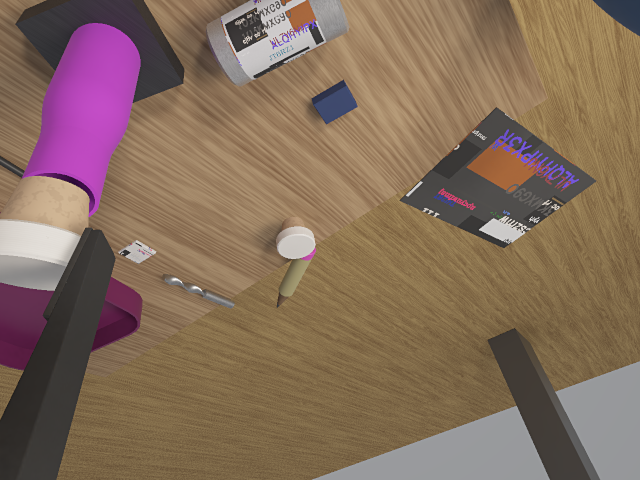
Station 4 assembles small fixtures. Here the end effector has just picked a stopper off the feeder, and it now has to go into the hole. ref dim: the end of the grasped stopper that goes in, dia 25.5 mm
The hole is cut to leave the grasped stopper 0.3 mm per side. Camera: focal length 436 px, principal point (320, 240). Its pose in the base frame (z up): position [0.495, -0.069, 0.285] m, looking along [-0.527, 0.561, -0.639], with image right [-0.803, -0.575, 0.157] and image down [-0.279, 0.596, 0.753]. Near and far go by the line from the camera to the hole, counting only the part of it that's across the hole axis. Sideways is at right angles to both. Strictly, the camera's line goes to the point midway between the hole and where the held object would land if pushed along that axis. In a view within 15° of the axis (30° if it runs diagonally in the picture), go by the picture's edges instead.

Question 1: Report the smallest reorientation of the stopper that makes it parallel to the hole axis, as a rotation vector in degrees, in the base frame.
[19, 2, 0]
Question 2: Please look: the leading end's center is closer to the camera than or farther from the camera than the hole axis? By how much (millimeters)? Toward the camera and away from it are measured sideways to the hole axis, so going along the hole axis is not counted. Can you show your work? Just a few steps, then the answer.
Leading end at (55, 192), hole at (60, 196)
Gap along the axis ≈ 25.4 mm
Pushed straight in, it lands at (70, 146)
Its miss has a component of 51.5 px closer to the camera
Scale that way ≈ 1.84 px/mm
Offset = 51.5 / 1.84 = 28.0 mm
Final answer: Closer, 28.0 mm
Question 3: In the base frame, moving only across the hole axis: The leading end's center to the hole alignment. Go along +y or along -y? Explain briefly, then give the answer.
Move right ≈ 1.9 mm, along [-1.00, -0.02, 0.00]
Move farther from the camera ≈ 28.0 mm, along [-0.02, 1.00, 0.00]
y: 1.9 × -0.02 + 28.0 × 1.0 = 28.0 mm
Final answer: +y
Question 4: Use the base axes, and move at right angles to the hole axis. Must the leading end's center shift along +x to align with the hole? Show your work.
Move right ≈ 1.9 mm, along [-1.00, -0.02, 0.00]
Move farther from the camera ≈ 28.0 mm, along [-0.02, 1.00, 0.00]
x: 1.9 × -1.0 + 28.0 × -0.02 = -2.5 mm
Final answer: No
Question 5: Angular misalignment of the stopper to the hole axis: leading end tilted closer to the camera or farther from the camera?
Closer
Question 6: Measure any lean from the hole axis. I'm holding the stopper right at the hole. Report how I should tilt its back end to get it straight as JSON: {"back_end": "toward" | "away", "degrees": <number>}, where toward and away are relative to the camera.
{"back_end": "toward", "degrees": 19}
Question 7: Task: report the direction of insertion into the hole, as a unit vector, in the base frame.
[0.00, 0.00, -1.00]
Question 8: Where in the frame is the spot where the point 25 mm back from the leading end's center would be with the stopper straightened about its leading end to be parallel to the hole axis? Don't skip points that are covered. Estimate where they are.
(36, 249)
